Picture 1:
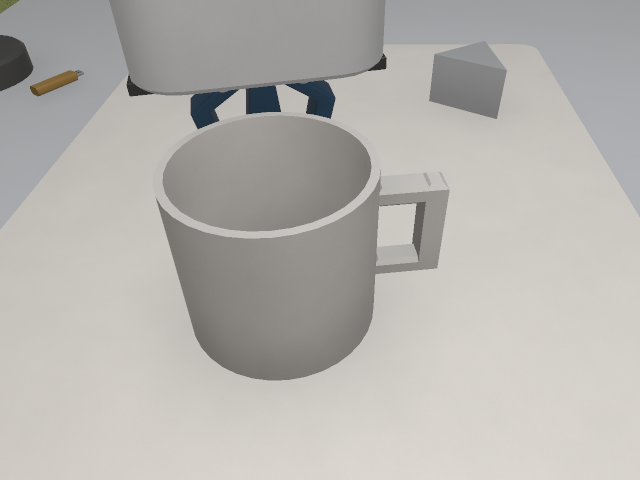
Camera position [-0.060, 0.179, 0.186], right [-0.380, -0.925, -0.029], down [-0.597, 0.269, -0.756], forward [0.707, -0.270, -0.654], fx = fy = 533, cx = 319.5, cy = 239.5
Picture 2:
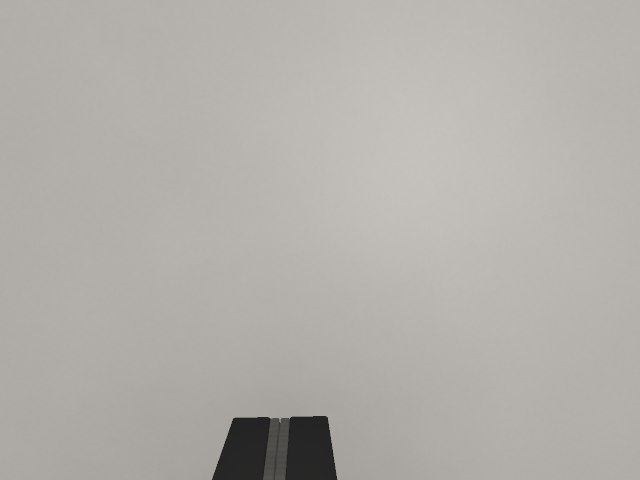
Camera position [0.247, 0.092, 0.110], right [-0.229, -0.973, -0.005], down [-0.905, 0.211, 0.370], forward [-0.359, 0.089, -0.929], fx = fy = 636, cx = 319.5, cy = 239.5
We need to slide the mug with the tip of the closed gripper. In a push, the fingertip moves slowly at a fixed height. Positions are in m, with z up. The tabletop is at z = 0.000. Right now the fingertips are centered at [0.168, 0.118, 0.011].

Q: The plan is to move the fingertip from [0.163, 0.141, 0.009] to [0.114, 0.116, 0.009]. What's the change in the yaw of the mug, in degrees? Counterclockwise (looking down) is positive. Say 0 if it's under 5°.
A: -28
